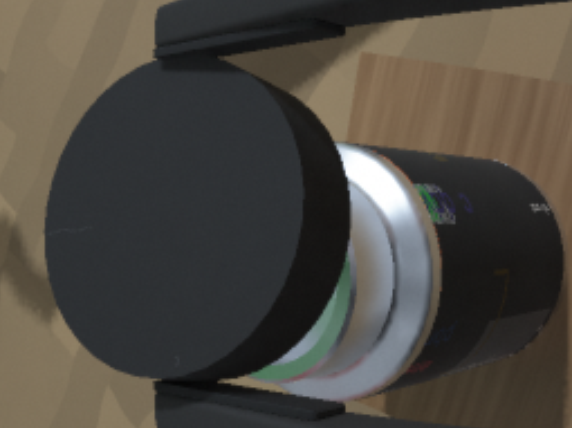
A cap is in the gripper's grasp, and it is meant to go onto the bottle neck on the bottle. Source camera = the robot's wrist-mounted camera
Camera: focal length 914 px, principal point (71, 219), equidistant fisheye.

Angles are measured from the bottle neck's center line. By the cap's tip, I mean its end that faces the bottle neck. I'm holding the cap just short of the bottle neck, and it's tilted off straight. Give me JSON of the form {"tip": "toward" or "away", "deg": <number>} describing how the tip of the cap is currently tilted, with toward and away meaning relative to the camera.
{"tip": "away", "deg": 8}
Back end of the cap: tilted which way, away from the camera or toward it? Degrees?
Toward the camera, 8°
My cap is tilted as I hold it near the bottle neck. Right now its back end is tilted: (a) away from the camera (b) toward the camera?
b
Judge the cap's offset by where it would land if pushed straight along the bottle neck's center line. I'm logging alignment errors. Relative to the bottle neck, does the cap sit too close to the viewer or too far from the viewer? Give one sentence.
It sits too close to the viewer.
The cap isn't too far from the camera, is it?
No, it isn't.
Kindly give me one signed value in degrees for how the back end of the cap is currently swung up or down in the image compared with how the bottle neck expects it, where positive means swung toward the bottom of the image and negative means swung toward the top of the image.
-9°
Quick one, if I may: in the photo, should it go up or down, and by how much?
Down, 9.4 mm
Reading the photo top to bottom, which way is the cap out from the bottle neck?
Toward the top
